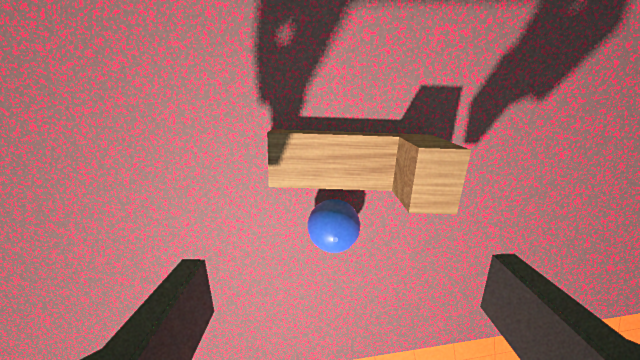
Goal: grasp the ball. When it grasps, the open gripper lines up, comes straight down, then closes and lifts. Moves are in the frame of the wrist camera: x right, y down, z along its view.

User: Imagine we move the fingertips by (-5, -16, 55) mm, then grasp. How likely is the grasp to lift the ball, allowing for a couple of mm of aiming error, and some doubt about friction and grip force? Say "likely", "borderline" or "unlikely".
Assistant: borderline

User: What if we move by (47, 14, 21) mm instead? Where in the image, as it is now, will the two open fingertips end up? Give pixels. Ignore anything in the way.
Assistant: (336, 299) and (560, 295)

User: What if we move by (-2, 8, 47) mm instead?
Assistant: (243, 265) and (426, 262)
